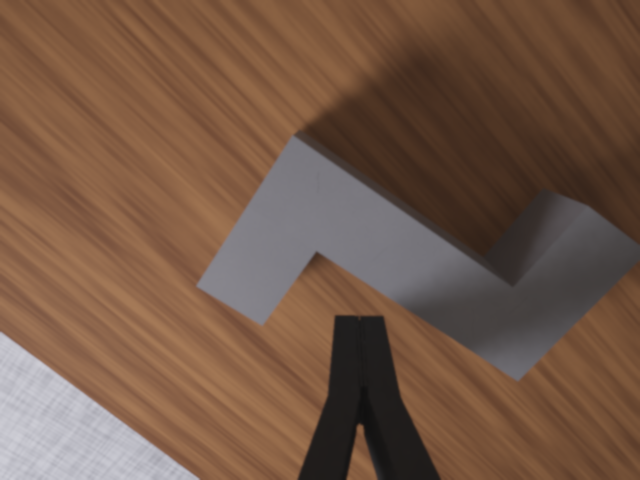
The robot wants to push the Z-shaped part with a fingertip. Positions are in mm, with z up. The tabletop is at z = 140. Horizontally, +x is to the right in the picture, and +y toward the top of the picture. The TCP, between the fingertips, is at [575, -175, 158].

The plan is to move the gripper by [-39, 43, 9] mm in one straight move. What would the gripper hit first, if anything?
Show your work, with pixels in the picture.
Path of the gripper's tip: [357, 336] to [231, 221]
Height above the table: 18 mm to 27 mm
After 21 mm, a finger hits the Z-shaped part at [293, 277].
Answer: The Z-shaped part

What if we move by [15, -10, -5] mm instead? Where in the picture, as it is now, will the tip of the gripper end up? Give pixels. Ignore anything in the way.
[396, 354]

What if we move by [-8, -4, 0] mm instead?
[335, 346]
